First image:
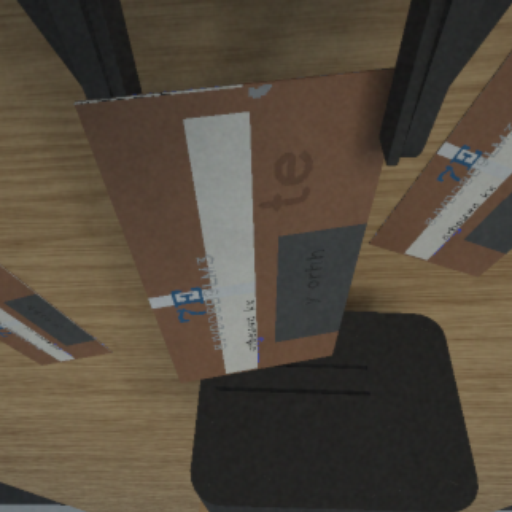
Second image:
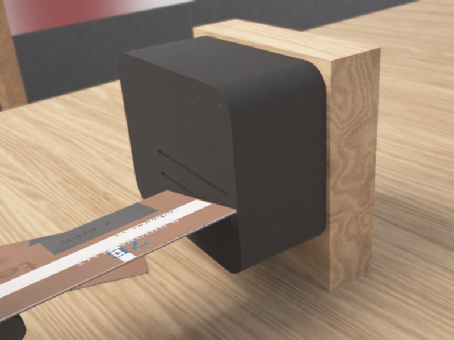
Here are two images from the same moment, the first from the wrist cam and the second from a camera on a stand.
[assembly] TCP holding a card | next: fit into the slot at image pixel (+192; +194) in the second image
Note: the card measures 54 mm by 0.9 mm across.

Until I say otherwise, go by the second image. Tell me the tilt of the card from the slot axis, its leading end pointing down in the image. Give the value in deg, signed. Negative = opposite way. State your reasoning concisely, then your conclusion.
Leading end at (198, 199)
50 mm back along its center line: (75, 253)
If it were straight, that would be at (73, 246)
The difference has a component of 7.2 px down in the image
At about 2.95 px/mm, that's 7.2 / 2.95 = 2.4 mm
Its back end leans asin(2.4 / 50) = 3° that way, so its leading end points up in the image
Answer: -3

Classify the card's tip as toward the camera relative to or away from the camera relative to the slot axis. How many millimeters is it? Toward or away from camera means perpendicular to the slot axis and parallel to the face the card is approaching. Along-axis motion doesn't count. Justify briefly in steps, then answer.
The second image: leading end at (198, 199), slot at (192, 194)
The first image: leading end at (257, 368), slot at (292, 365)
Let g be the gap along the axis, d the offset away from the second image's camera, and s the offset downward in the second image
s ≈ 2.9 mm
In the second image it looks -1.5 mm out along the axis: 0.91 g + 0.41 d = -1.5
In the first image it looks -11.8 mm across the axis (right is positive): 0.77 d - 0.64 s = -11.8
Solving: g = 4.2 mm, d = -12.9 mm
Answer: Toward, 12.9 mm

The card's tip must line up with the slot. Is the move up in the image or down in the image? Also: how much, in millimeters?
Up, 2.9 mm

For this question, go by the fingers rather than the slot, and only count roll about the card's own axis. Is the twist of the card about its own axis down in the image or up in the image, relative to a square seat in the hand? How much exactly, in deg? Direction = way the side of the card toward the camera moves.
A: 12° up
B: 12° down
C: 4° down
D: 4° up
A

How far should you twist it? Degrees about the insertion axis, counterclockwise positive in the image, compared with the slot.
-13

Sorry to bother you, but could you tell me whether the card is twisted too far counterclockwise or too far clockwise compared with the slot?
Counterclockwise

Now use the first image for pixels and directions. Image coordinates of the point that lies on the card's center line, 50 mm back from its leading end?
(254, 258)

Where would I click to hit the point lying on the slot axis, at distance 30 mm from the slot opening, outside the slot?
(301, 314)

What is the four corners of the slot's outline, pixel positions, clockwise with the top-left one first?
(219, 360), (365, 365), (365, 369), (219, 364)

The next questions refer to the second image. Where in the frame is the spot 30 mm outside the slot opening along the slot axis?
(124, 219)

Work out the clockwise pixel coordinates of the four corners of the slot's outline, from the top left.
(161, 171), (229, 217), (229, 221), (162, 174)

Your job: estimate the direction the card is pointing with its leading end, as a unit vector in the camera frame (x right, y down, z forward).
[0.81, -0.34, 0.47]

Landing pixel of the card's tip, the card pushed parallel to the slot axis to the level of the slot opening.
(208, 196)

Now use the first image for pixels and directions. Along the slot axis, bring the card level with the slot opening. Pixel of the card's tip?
(257, 373)

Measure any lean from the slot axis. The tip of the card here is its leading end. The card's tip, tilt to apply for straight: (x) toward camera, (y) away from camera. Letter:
y

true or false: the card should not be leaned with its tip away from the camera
false
